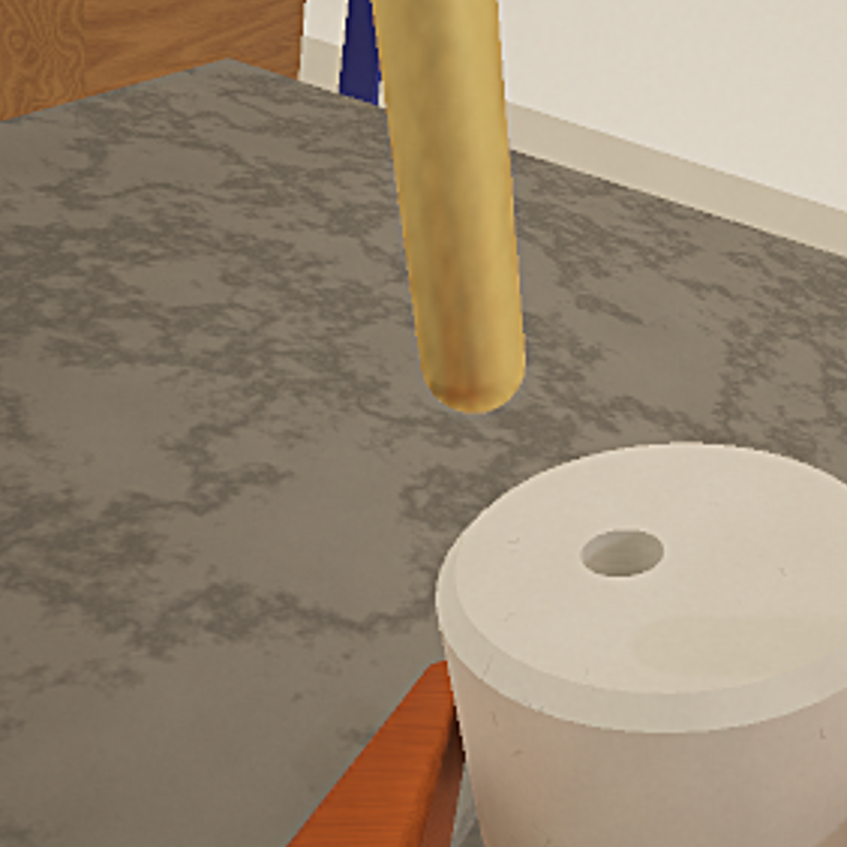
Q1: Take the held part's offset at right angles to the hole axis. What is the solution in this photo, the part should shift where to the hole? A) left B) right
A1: B

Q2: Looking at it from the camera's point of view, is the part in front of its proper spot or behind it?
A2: front

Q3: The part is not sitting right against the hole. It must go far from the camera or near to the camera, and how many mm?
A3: Far from the camera, by 11 mm.

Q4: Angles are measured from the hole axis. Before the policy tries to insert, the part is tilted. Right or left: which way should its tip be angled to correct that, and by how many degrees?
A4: Right, 2 degrees

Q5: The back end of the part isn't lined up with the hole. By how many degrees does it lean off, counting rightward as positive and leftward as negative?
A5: +2°

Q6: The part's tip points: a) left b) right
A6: a
